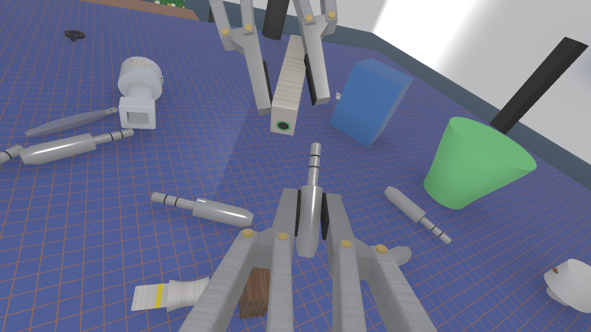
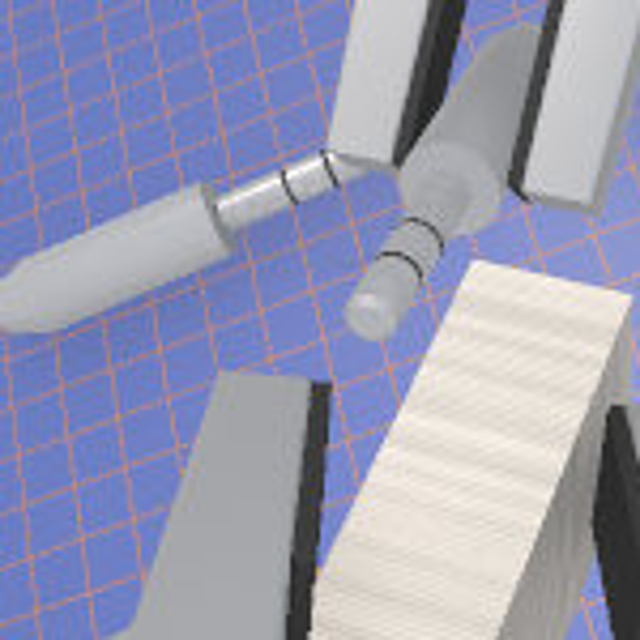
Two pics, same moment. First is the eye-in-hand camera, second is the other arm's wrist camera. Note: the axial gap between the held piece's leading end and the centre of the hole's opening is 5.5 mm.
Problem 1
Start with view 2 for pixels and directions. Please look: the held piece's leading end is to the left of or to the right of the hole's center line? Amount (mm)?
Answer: left, 20 mm
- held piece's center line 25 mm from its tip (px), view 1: (312, 180)
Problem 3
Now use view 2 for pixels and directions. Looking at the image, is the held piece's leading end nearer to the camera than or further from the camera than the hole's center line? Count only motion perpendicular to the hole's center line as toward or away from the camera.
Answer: further
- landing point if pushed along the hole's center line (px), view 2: (348, 359)
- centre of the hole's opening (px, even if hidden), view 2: (553, 382)
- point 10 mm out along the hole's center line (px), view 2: (582, 312)
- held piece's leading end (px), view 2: (367, 322)
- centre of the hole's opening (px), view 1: (283, 125)
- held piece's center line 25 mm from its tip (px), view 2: (436, 209)
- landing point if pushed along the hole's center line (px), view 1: (317, 137)
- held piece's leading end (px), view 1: (316, 143)
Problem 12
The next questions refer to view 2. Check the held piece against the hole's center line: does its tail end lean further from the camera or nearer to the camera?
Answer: further
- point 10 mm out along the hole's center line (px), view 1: (280, 137)
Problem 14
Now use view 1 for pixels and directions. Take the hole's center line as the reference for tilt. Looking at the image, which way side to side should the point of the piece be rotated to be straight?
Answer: Right
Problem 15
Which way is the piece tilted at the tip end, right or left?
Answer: Left
